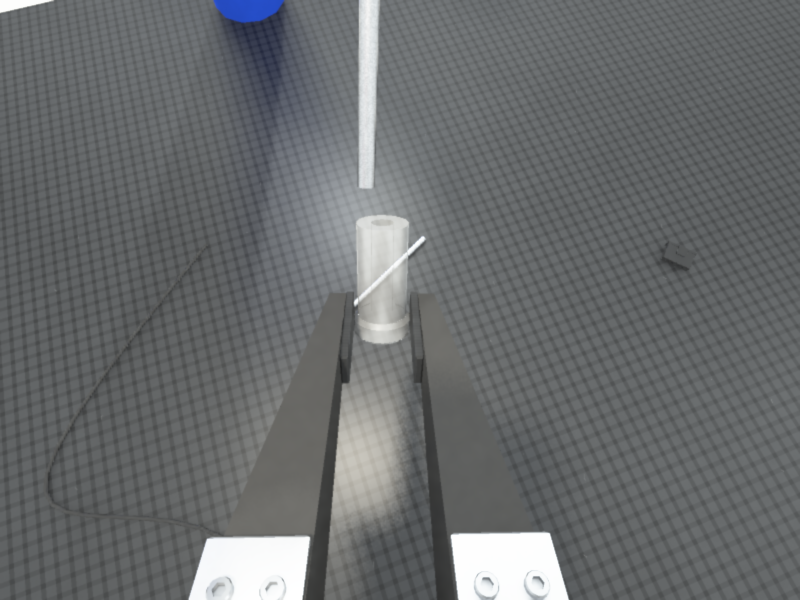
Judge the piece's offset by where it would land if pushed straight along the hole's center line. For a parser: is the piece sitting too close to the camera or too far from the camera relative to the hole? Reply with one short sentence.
It is too far from the camera.
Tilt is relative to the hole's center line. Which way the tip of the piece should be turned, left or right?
It should be turned to the right.
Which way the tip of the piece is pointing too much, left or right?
It points too much to the left.
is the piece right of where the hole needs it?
no
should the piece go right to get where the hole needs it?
yes
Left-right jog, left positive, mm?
-4.9 mm
